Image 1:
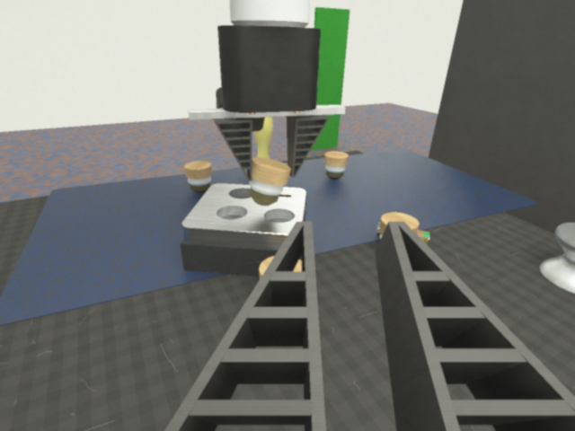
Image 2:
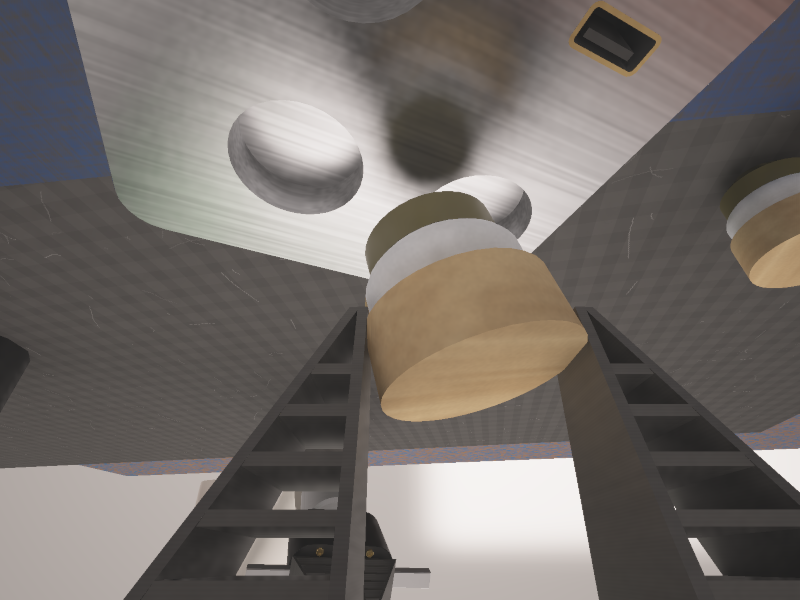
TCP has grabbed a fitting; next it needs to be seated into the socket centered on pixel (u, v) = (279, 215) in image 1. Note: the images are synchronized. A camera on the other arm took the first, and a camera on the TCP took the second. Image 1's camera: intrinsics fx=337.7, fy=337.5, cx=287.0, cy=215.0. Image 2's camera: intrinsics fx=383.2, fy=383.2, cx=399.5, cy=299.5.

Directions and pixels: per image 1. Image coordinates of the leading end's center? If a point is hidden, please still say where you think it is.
(262, 202)
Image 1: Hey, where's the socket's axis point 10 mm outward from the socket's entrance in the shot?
(279, 205)
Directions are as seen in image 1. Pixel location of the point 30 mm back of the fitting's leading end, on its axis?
(270, 170)
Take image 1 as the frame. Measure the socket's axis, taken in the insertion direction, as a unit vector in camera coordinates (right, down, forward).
[-0.02, 0.89, 0.46]
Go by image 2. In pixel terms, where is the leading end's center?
(420, 223)
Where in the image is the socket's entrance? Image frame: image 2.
(473, 222)
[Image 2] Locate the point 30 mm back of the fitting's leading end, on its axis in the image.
(470, 347)
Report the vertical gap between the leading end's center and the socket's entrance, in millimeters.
10 mm
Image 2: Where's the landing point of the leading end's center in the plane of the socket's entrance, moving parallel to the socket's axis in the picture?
(419, 192)
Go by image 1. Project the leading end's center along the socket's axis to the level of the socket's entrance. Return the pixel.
(262, 212)
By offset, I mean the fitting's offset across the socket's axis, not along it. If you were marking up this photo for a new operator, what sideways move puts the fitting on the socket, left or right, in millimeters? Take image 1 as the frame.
Right, 15 mm
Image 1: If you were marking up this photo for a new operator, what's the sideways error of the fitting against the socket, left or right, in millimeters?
Left, 15 mm
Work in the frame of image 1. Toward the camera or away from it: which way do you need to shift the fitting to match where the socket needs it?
Toward
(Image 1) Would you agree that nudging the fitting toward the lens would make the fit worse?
No
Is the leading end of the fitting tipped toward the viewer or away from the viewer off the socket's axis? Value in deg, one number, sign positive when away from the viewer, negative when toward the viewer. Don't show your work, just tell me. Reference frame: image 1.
-4
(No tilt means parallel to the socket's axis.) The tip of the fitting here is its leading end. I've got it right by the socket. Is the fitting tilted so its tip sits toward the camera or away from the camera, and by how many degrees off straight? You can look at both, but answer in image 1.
Tip toward the camera, 4°
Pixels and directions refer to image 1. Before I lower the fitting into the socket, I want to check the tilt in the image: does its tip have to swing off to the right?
Yes
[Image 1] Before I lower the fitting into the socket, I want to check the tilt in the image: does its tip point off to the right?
No
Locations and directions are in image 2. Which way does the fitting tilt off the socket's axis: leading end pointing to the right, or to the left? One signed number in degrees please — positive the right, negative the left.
-14
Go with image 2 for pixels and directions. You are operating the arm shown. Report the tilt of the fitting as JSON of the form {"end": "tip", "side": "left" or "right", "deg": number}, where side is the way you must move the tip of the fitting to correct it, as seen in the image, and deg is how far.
{"end": "tip", "side": "right", "deg": 14}
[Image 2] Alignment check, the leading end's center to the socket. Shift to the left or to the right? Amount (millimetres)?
Right, 12 mm
